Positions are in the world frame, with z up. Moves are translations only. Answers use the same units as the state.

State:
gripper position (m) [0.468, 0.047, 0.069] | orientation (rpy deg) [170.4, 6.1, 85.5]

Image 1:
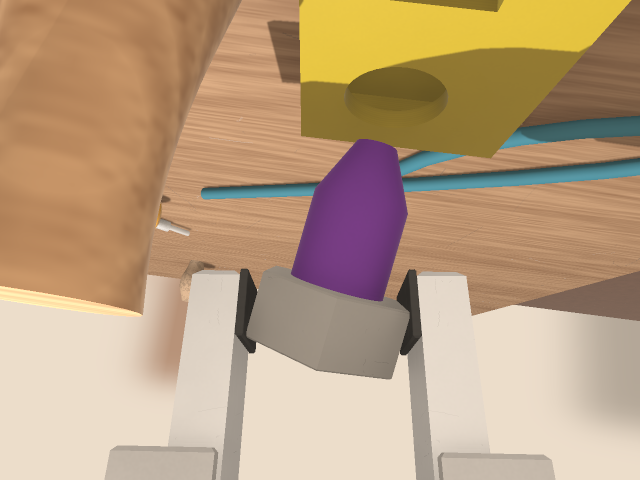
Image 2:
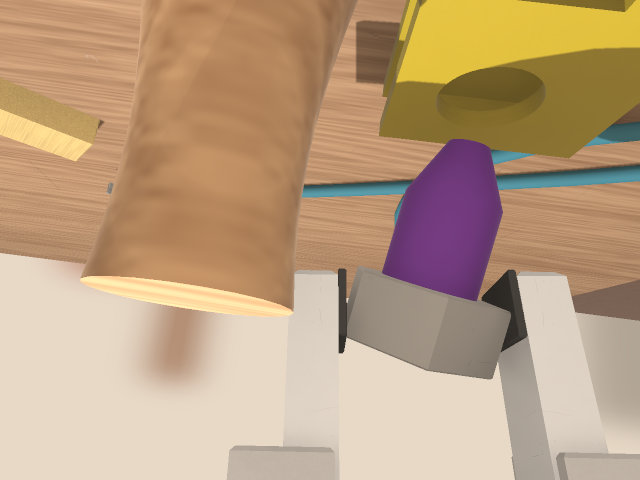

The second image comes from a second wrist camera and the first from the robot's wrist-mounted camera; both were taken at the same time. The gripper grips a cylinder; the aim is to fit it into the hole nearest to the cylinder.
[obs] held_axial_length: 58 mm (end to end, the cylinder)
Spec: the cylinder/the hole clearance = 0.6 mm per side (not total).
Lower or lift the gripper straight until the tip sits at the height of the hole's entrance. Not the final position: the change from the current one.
[0.000, 0.000, -0.011]
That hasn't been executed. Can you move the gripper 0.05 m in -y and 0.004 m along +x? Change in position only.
[0.004, -0.050, 0.000]
